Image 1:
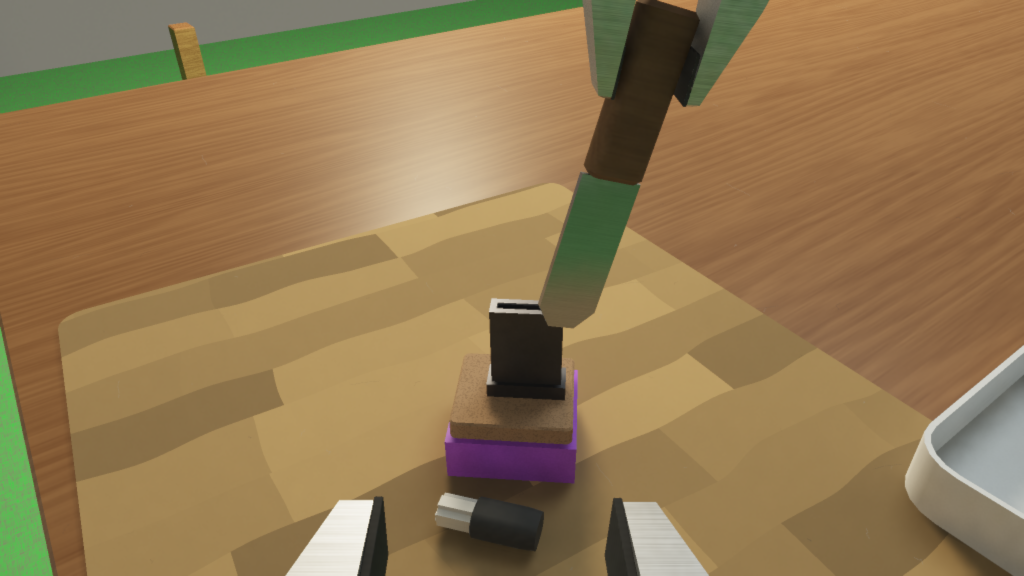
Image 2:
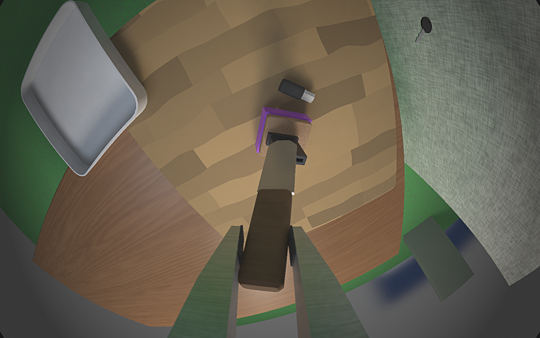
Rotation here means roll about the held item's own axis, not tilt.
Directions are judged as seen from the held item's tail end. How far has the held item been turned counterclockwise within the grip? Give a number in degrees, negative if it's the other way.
9
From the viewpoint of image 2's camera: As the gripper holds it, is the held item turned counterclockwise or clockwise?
counterclockwise
